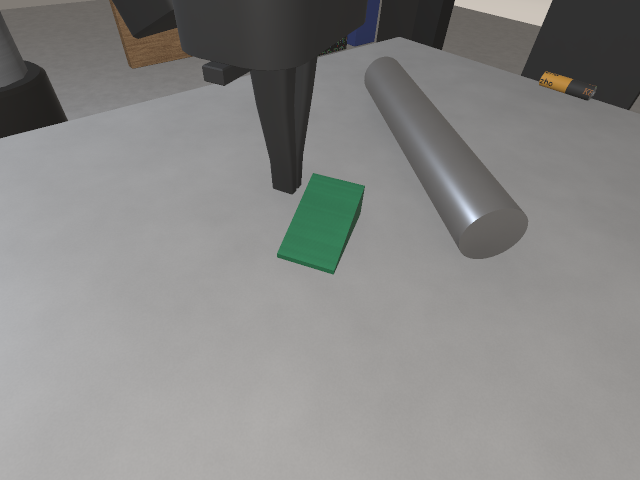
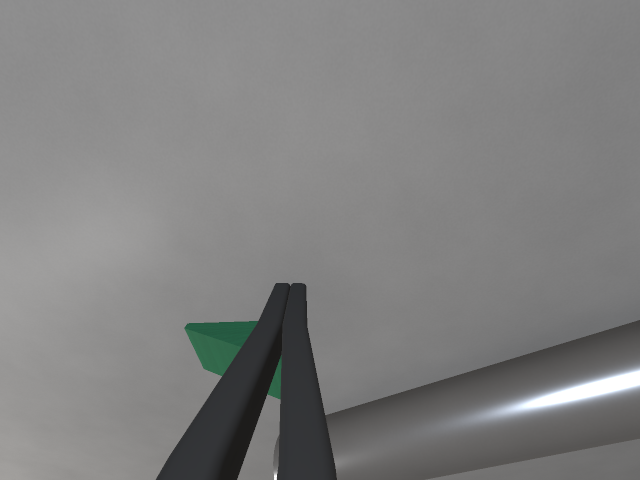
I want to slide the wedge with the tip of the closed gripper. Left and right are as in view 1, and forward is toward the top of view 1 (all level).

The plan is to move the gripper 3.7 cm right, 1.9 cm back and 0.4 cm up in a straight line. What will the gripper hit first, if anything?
The wedge
